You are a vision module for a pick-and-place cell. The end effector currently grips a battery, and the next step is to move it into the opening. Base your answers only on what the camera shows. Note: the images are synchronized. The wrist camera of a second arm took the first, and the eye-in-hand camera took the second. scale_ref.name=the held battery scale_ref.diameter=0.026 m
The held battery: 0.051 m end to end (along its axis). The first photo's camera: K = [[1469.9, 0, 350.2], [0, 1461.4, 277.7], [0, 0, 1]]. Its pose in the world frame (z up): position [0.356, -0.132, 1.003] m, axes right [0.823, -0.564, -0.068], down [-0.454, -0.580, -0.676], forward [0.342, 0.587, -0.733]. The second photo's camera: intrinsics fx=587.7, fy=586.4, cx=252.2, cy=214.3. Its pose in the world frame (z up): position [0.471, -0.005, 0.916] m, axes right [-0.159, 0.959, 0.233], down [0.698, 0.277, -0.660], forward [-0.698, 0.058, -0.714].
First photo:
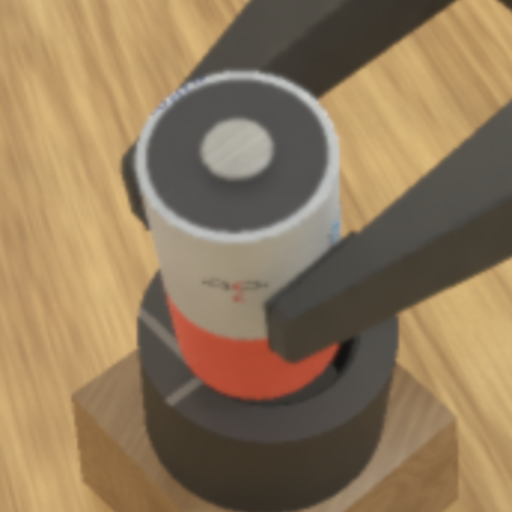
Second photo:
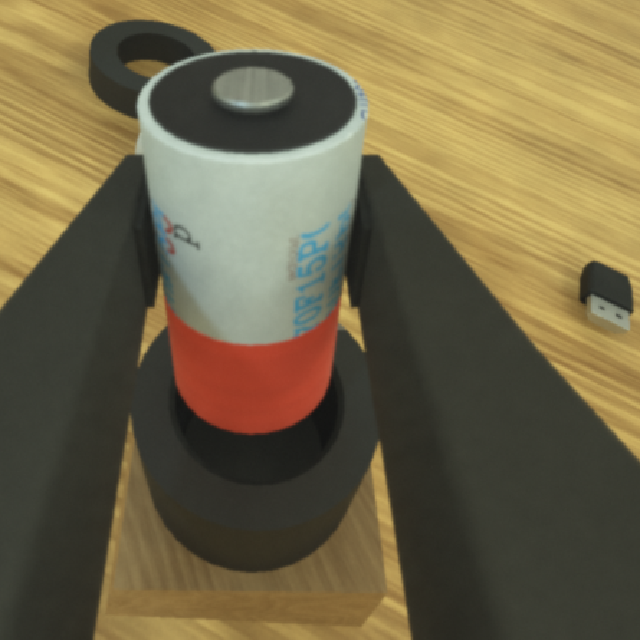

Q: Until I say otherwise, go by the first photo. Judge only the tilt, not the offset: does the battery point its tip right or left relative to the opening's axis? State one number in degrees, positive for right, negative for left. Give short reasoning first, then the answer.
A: Tip at (259, 324)
50 mm back along its center line: (237, 153)
If it were straight, that would be at (266, 117)
The difference has a component of 27.6 px left
At about 7.81 px/mm, that's 27.6 / 7.81 = 3.5 mm
Its rear end leans asin(3.5 / 50) = 4° that way, so its tip points right
=> 4

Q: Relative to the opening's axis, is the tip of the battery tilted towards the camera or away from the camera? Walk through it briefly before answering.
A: Tip at (259, 324)
50 mm back along its center line: (237, 153)
If it were straight, that would be at (266, 117)
The difference has a component of 34.4 px towards the camera
At about 5.98 px/mm, that's 34.4 / 5.98 = 5.8 mm
Its rear end leans asin(5.8 / 50) = 7° that way, so its tip points away from the camera
=> away

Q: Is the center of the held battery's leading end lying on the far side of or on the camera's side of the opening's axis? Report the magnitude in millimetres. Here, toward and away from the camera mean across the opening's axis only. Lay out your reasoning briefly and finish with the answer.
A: The first photo: tip at (259, 324), opening at (269, 326)
The second photo: tip at (252, 363), opening at (256, 393)
Let g be the gap along the axis, d the offset away from the first photo's camera, and s the offset to the right in the first photo
s ≈ -1.6 mm
In the first photo it looks 0.3 mm out along the axis: 0.54 g + 0.84 d + 0.01 s = 0.3
In the second photo it looks 4.8 mm out along the axis: 0.44 g - 0.57 d - 0.7 s = 4.8
Solving: g = 4.8 mm, d = -2.7 mm
=> camera's side, 2.7 mm

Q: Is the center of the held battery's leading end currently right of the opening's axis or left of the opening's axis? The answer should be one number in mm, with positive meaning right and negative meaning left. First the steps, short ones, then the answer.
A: Tip at (259, 324), opening at (269, 326)
Gap along the axis ≈ 4.9 mm
Pushed straight in, it lands at (258, 340)
Its miss has a component of 9.8 px left
Scale that way ≈ 6.23 px/mm
Offset = 9.8 / 6.23 = 1.6 mm
=> -1.6
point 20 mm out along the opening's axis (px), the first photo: (272, 255)
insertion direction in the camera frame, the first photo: [-0.07, 0.56, 0.82]
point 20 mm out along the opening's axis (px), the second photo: (262, 331)
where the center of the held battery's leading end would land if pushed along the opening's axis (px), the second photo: (251, 377)
